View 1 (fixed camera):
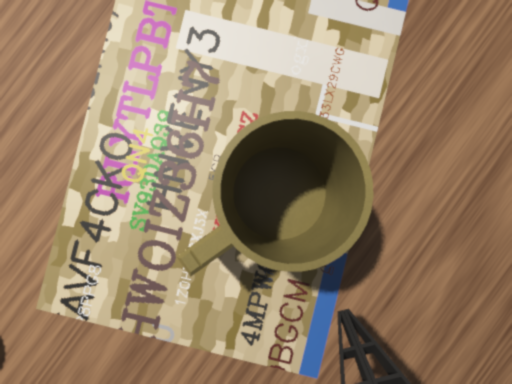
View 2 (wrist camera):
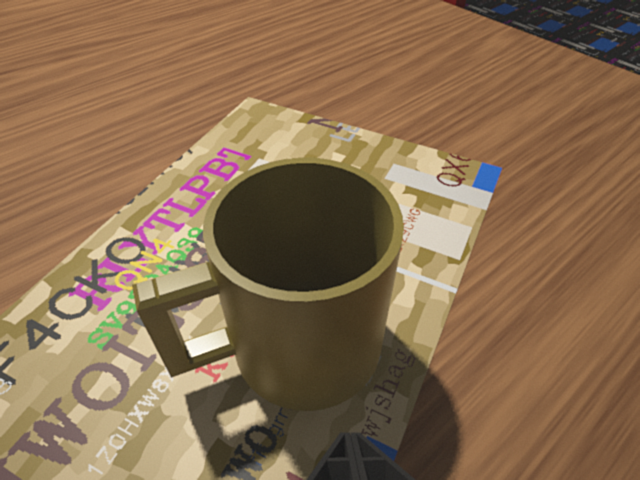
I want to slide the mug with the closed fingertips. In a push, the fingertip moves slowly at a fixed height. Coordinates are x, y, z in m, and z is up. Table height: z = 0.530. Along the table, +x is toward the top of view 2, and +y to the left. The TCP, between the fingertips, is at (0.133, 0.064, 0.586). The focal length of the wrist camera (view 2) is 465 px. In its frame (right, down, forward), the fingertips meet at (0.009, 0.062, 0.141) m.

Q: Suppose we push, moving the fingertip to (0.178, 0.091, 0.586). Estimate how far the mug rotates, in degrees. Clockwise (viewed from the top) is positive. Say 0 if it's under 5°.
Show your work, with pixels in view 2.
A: The push goes from (350, 445) to (270, 318).
In view 2, it goes mostly up.
The center of mass is at (292, 301). Projected to the push's height, it's at (290, 272).
The push's line passes left of the center of mass.
Pushing up, left of the center of mass, turns it clockwise.
Answer: 11
